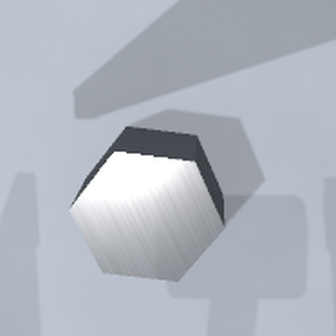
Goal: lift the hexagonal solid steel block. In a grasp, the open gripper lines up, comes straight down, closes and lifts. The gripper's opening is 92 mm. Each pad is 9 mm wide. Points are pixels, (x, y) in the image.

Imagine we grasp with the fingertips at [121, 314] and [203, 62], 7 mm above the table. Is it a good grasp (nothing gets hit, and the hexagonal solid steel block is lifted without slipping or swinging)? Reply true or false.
true
